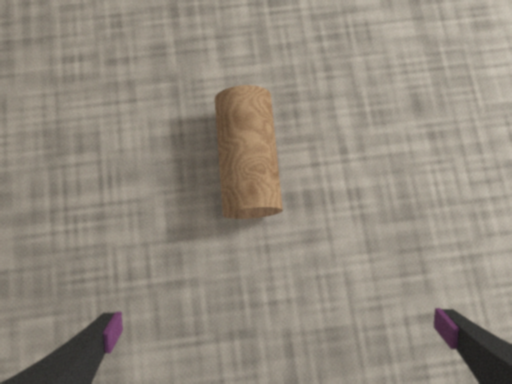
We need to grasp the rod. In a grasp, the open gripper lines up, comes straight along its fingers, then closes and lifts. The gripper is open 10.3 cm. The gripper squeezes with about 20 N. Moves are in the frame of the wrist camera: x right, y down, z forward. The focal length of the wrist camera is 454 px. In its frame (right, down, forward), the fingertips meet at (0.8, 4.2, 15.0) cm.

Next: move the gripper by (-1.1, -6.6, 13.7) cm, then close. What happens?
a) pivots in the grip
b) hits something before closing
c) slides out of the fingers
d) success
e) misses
d

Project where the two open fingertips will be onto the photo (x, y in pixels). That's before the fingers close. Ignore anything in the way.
(169, 153) and (332, 153)

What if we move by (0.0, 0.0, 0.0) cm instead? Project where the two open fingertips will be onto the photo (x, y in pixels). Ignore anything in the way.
(124, 320) and (434, 317)

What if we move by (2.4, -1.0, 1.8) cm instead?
(202, 278) and (478, 275)
